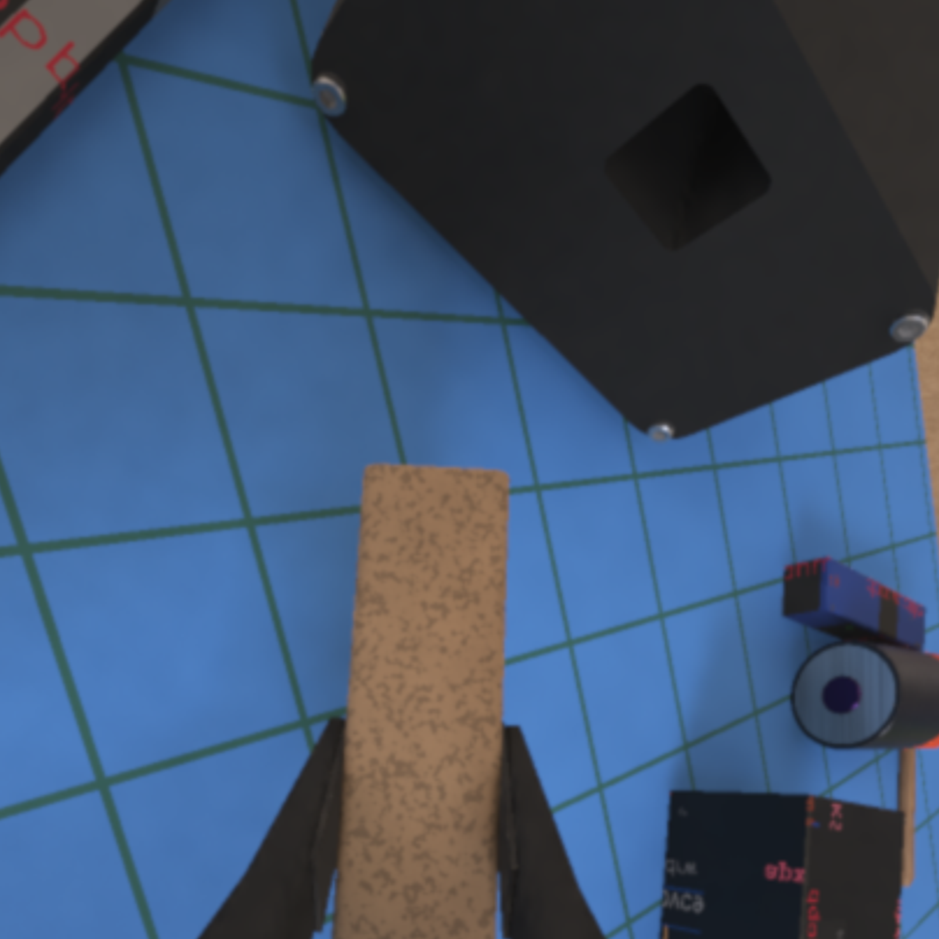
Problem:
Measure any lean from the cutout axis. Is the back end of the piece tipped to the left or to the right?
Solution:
right
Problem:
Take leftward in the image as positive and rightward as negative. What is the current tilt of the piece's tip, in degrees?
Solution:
14°
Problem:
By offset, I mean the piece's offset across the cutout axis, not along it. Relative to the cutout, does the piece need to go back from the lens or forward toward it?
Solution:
Forward toward the lens, 4 mm.
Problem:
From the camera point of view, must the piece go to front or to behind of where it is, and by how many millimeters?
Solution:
To front, 4 mm
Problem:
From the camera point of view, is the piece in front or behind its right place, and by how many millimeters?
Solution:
Behind, 4 mm
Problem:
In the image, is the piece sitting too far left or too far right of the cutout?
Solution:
Left
